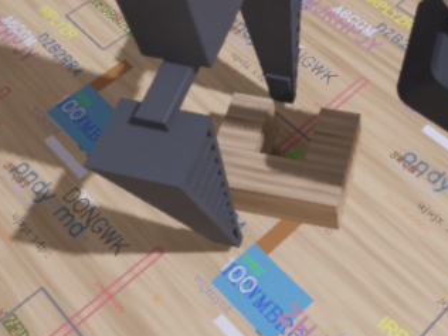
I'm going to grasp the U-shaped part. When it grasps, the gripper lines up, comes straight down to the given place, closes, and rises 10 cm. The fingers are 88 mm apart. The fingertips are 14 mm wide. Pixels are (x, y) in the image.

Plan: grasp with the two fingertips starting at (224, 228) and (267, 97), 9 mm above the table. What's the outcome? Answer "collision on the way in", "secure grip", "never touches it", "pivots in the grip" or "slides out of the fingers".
secure grip
